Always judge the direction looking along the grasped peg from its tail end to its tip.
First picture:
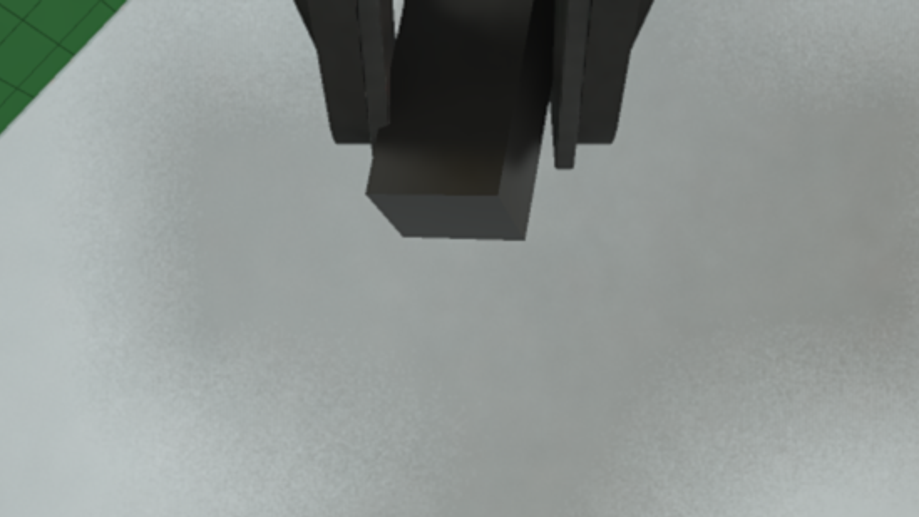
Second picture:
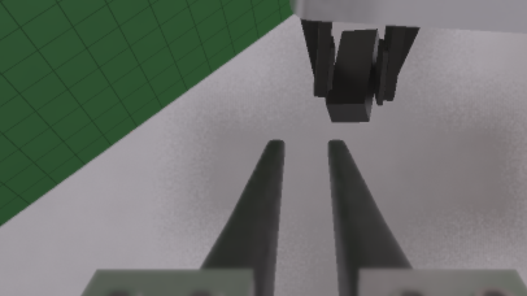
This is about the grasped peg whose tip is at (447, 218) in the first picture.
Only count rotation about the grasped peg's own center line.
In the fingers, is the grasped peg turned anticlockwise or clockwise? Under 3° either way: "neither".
clockwise
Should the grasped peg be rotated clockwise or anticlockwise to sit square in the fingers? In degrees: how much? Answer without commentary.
18° anticlockwise
